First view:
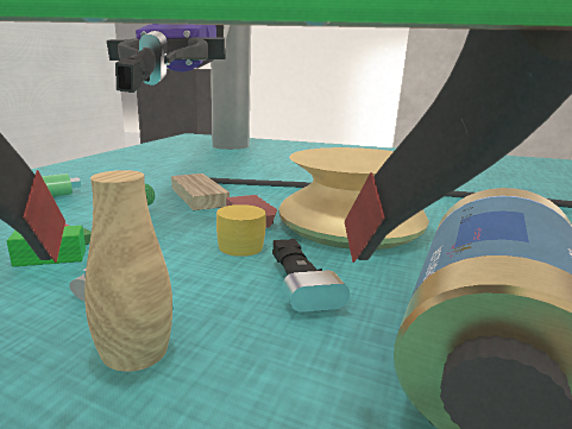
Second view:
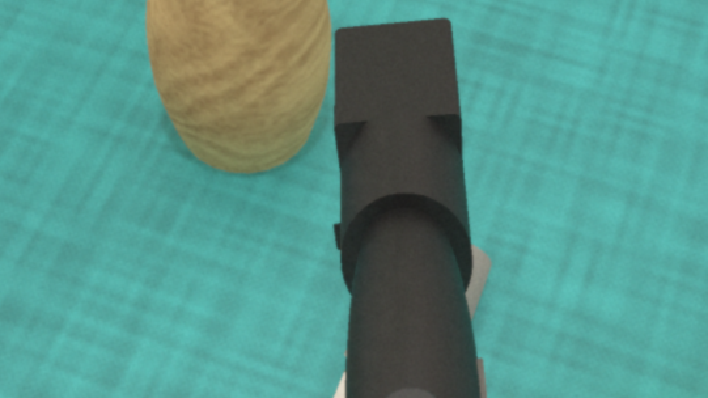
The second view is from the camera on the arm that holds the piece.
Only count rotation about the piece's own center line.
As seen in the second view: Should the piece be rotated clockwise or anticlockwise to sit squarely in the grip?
clockwise
